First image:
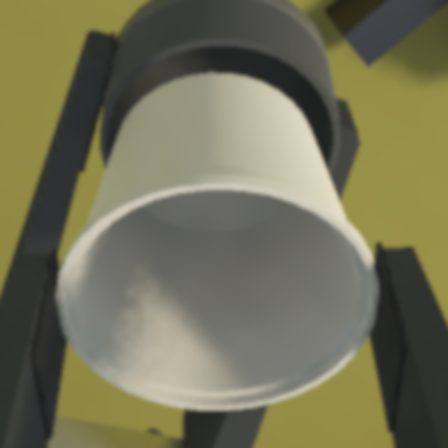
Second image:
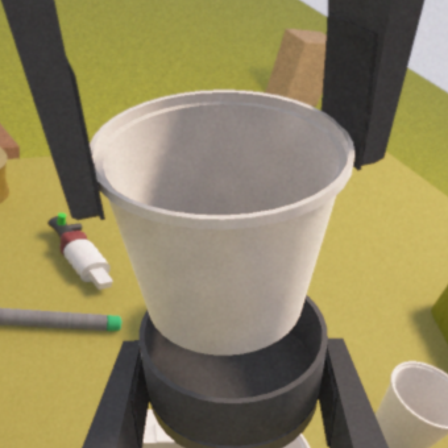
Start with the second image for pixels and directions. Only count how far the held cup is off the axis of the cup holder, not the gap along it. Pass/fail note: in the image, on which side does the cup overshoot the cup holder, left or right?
Left
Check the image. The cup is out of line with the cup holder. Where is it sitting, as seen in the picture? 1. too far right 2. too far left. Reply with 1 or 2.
2
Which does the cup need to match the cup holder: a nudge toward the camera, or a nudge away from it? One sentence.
It needs a nudge toward the camera.
